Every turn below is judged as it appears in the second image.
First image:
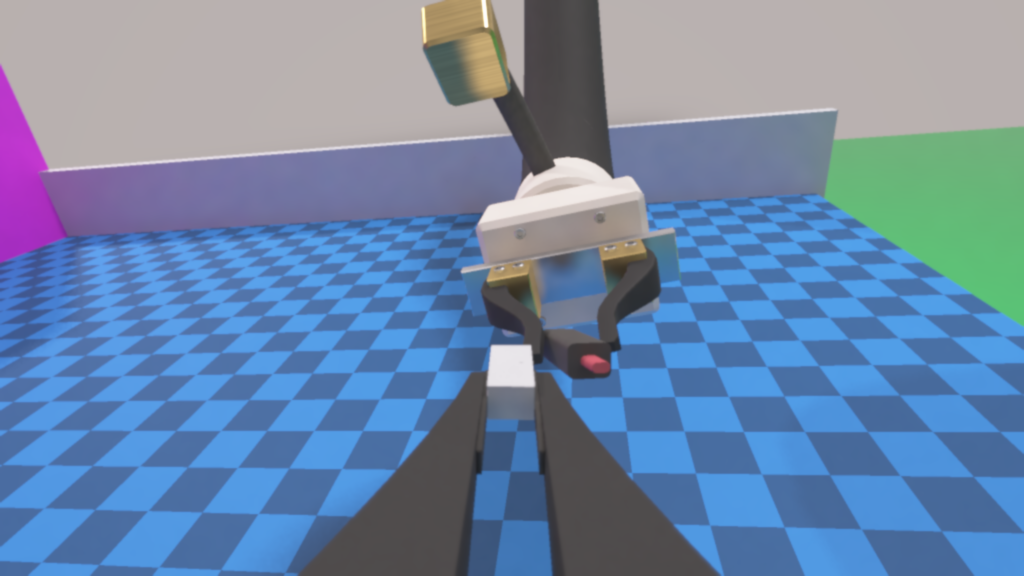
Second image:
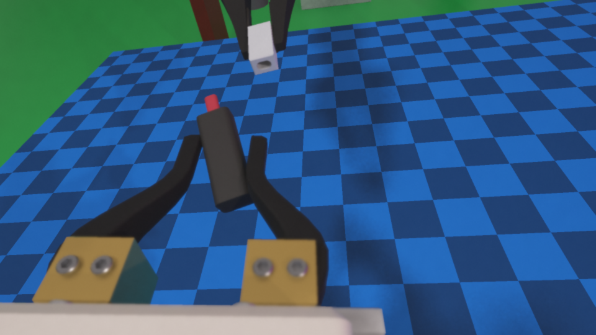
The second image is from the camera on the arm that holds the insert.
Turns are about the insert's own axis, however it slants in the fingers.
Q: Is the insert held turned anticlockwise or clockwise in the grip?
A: anticlockwise

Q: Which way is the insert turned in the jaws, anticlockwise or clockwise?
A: anticlockwise

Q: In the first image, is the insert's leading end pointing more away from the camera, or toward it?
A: toward
